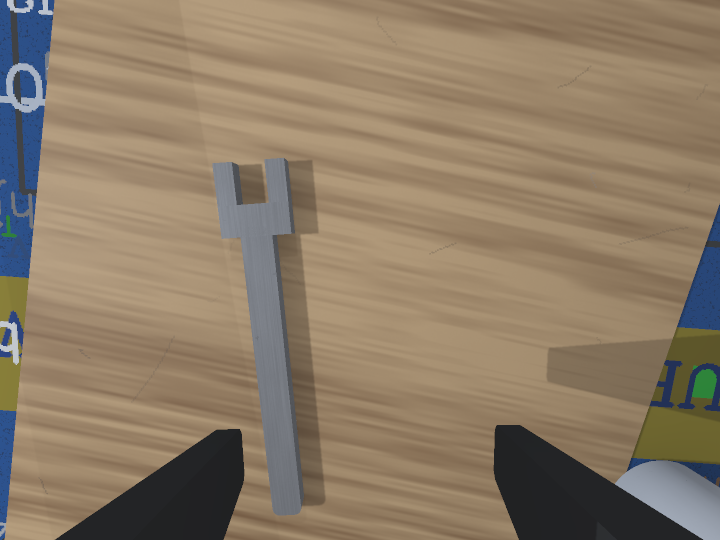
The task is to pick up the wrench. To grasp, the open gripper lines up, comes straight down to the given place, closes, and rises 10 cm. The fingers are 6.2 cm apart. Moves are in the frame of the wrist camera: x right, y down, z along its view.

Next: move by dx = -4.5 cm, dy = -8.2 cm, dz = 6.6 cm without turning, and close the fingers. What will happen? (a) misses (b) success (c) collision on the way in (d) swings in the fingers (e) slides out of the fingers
b
